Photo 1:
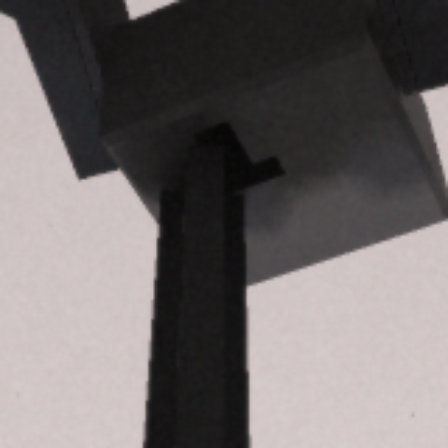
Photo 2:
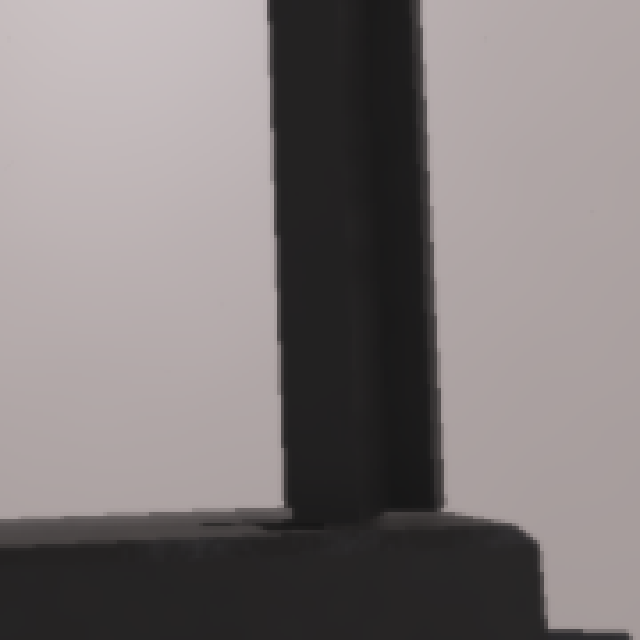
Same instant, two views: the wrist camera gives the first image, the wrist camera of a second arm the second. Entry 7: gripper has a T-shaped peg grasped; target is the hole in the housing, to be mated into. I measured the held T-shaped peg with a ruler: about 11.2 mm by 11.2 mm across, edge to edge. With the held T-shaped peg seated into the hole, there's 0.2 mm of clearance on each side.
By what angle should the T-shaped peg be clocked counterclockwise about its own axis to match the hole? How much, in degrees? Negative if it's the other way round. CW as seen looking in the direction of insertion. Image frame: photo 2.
+28
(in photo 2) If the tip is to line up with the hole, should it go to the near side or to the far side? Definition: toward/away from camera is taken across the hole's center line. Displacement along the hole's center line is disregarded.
Near side
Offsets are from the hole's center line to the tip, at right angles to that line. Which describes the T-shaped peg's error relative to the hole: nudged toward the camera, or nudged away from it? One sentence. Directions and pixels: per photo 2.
It's nudged away from the camera.
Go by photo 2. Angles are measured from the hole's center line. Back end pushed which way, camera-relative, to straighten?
Away from the camera.
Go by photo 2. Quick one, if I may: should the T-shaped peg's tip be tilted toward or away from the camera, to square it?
Toward
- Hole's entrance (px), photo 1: [228, 158]
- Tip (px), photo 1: [203, 178]
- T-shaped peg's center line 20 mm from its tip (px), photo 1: [201, 283]
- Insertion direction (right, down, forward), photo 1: [0.01, -0.61, 0.79]
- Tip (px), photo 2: [348, 514]
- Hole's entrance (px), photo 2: [292, 524]
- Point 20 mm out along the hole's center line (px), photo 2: [278, 234]
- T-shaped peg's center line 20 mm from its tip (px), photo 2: [337, 227]
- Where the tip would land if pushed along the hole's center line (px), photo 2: [349, 521]
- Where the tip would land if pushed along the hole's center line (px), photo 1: [203, 176]
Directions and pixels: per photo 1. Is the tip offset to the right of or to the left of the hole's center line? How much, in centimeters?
0.3 cm left
